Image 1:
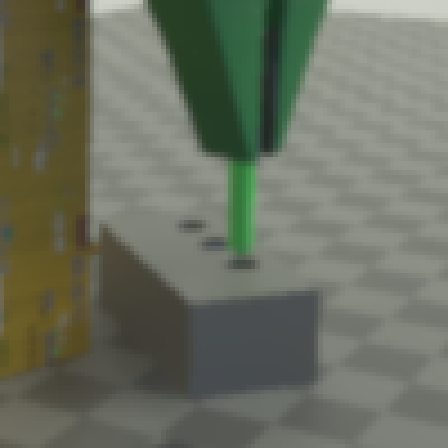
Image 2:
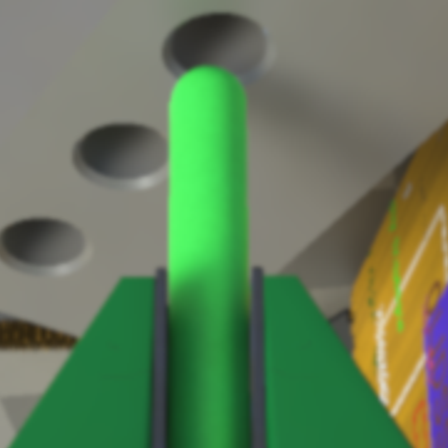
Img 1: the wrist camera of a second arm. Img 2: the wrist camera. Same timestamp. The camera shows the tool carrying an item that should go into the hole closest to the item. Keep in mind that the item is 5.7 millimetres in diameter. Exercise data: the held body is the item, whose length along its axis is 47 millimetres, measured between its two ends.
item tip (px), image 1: [240, 253]
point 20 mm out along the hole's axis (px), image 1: [242, 174]
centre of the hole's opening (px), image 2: [219, 52]
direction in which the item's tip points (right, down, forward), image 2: [0.02, -0.86, 0.50]
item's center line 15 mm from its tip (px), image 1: [241, 187]
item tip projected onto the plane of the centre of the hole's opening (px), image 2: [208, 57]
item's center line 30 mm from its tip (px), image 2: [209, 413]
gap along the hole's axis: 2 mm
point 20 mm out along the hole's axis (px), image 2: [220, 266]
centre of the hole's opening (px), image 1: [239, 263]
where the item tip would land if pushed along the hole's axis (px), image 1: [239, 261]
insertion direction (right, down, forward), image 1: [-0.01, 0.99, 0.13]
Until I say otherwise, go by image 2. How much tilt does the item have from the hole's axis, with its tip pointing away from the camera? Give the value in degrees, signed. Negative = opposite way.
0.0
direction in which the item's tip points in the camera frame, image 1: [-0.01, 0.99, 0.13]
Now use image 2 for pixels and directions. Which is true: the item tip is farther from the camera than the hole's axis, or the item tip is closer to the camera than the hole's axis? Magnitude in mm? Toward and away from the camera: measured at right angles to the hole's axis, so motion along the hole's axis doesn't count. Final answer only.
farther, 1 mm
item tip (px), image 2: [208, 76]
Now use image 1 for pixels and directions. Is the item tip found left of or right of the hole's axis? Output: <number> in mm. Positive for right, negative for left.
0
